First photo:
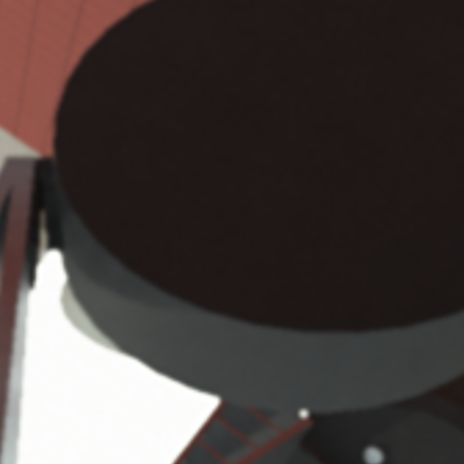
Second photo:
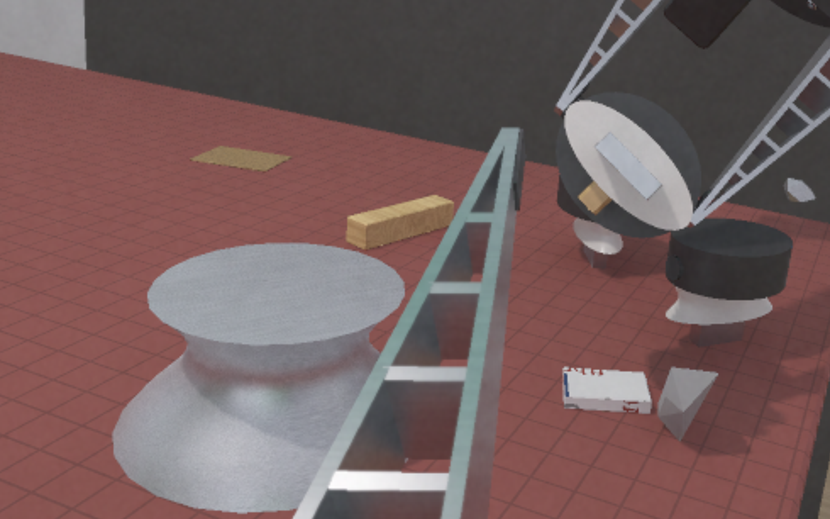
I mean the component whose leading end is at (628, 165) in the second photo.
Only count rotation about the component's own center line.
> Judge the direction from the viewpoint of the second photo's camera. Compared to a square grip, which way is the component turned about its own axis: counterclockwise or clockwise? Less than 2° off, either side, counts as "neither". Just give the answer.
Clockwise
